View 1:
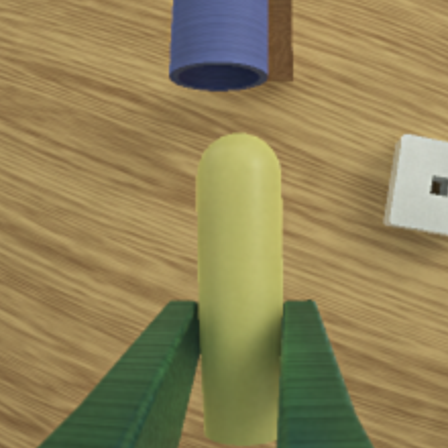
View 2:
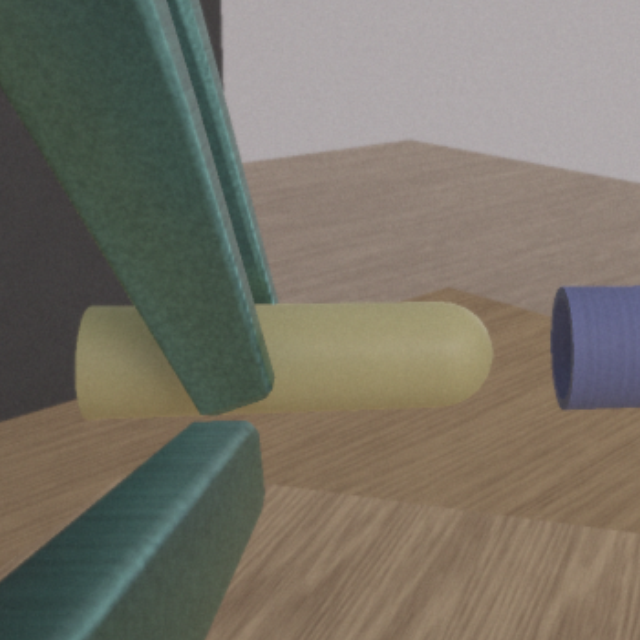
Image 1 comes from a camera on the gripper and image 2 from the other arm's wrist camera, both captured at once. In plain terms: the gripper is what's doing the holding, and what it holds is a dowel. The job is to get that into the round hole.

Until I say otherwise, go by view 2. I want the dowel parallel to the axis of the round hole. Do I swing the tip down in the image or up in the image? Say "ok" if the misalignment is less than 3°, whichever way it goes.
ok
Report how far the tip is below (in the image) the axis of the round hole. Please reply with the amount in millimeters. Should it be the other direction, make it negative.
0.4
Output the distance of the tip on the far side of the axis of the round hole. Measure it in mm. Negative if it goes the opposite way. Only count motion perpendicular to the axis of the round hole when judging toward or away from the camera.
-3.7
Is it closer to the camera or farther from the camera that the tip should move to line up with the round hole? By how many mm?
3.7 mm farther
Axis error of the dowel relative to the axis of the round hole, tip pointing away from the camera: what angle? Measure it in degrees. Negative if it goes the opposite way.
0
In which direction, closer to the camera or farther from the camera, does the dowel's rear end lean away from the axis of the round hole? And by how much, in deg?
0°
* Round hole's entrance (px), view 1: (218, 77)
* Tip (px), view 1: (238, 134)
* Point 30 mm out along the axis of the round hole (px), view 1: (218, 260)
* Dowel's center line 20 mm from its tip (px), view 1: (240, 260)
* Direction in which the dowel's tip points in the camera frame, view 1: [-0.02, -1.00, 0.07]
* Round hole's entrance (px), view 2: (561, 348)
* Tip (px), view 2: (491, 352)
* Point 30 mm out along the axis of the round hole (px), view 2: (332, 353)
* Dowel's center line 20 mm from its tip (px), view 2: (332, 356)
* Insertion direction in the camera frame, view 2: [0.98, 0.00, 0.22]
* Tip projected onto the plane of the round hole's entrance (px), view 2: (566, 350)
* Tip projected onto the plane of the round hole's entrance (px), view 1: (239, 75)
